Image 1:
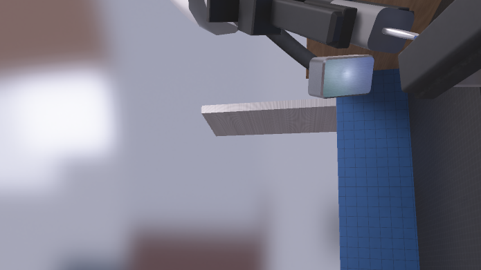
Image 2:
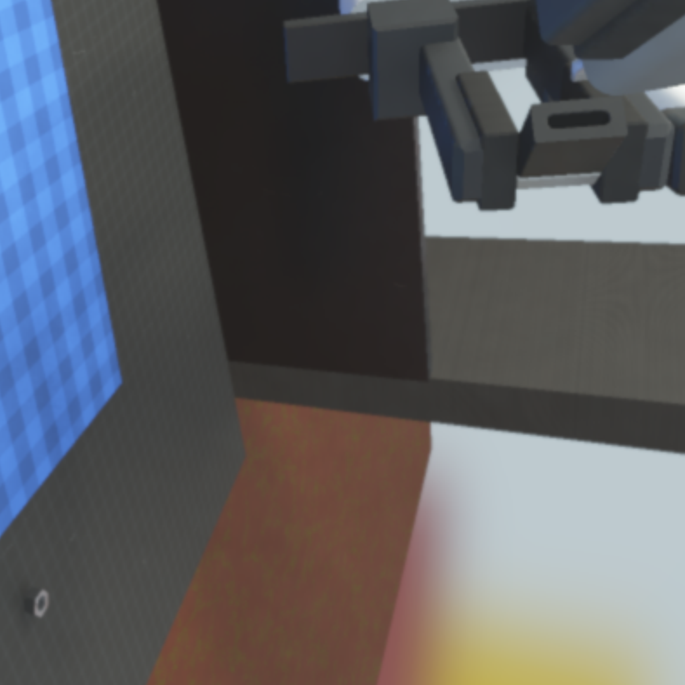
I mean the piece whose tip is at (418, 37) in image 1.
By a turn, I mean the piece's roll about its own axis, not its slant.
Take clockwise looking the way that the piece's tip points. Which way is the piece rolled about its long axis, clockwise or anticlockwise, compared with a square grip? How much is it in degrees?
Anticlockwise, 8°
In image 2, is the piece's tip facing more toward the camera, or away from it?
Away
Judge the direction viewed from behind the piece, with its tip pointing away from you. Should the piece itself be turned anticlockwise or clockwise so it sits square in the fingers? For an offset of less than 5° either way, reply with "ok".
Clockwise
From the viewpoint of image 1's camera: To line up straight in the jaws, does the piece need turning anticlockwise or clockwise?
Anticlockwise
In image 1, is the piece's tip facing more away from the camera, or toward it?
Toward
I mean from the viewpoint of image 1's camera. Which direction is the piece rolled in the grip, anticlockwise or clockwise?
Clockwise
